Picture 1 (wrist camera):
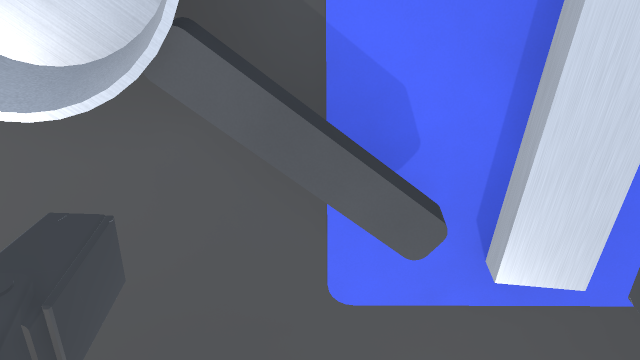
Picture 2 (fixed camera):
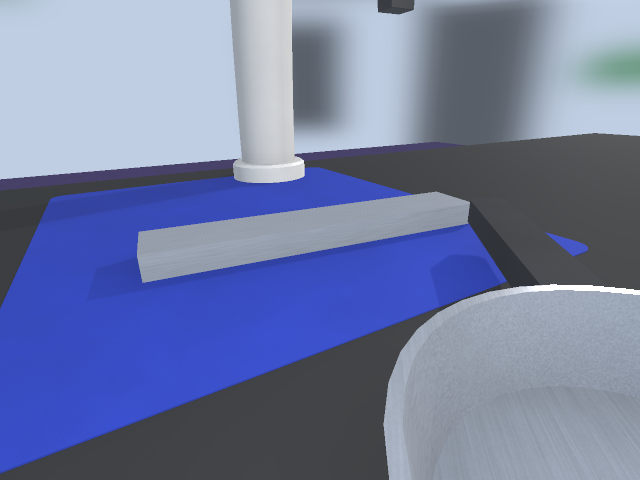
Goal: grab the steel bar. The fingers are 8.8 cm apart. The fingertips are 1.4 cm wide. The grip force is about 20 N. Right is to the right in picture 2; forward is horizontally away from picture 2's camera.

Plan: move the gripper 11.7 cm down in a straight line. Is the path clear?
No.
